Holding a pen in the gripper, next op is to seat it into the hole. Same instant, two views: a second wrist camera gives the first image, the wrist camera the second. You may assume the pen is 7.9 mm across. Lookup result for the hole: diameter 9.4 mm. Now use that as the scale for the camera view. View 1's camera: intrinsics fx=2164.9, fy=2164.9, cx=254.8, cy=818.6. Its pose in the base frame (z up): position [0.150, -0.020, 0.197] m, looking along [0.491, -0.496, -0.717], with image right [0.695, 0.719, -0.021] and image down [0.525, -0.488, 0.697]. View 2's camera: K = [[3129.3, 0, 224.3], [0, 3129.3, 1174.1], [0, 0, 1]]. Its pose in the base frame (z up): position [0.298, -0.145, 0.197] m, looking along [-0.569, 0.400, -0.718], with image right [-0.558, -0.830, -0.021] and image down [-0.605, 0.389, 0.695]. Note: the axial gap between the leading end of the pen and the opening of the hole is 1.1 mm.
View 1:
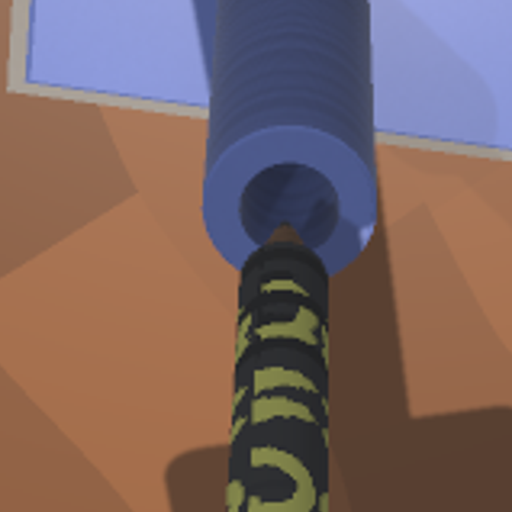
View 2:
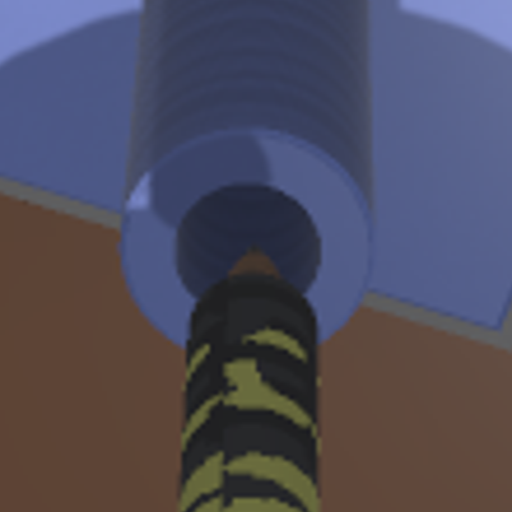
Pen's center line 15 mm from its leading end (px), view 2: (252, 372)
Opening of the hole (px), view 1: (289, 209)
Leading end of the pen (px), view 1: (285, 223)

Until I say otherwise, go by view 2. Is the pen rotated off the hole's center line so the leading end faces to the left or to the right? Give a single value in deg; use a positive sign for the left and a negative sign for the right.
0.2
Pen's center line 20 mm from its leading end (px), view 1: (282, 340)

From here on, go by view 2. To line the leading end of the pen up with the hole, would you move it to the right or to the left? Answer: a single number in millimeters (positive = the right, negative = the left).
-0.5
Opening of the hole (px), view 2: (247, 252)
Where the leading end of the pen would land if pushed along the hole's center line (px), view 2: (255, 241)
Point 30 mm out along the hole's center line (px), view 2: (238, 510)
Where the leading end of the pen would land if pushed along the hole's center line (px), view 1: (285, 217)
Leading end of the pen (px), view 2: (255, 250)

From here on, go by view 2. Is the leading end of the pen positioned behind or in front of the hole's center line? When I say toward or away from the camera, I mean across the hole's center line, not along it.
In front

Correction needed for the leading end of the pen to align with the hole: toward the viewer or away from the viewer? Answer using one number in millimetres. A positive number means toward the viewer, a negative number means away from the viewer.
-0.7
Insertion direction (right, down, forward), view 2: [0.02, -0.70, 0.72]
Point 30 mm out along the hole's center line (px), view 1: (286, 390)

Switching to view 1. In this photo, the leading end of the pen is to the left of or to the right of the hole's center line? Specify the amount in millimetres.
0.4 mm left
